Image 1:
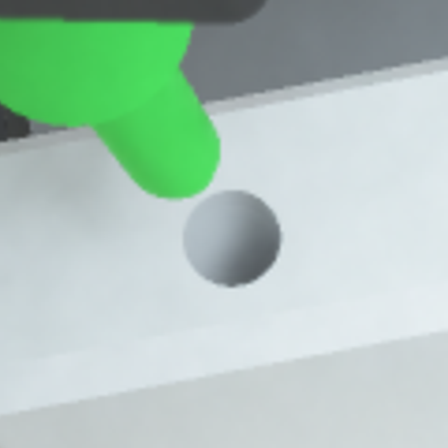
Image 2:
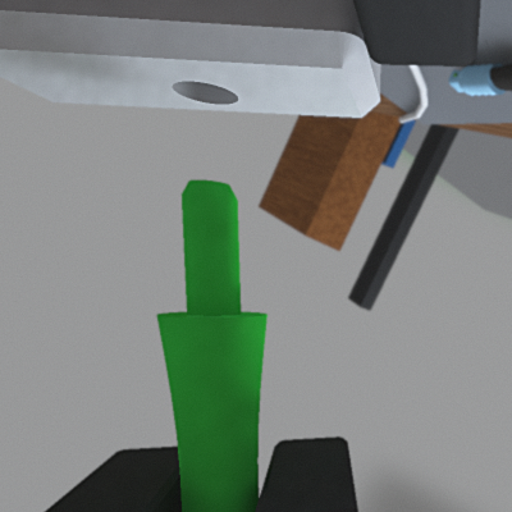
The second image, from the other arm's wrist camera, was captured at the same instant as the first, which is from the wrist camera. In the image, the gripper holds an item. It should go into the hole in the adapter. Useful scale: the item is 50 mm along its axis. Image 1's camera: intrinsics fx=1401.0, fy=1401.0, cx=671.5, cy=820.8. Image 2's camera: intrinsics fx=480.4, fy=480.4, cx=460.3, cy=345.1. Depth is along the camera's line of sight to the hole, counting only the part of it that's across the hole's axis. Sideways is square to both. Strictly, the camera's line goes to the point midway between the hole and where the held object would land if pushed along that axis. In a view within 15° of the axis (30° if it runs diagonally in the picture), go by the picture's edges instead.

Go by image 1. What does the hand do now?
It's lined up and straight, so push it straight in.
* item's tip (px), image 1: [181, 164]
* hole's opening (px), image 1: [232, 238]
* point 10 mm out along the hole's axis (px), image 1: [171, 149]
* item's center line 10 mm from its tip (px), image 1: [103, 51]
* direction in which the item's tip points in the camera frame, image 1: [0.00, 0.04, 1.00]
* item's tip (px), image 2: [209, 183]
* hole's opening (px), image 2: [206, 93]
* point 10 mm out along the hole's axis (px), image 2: [210, 198]
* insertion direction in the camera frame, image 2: [0.03, -0.99, -0.13]
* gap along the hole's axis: 8.5 mm
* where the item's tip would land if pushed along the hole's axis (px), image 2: [206, 93]
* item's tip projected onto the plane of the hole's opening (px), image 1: [232, 238]
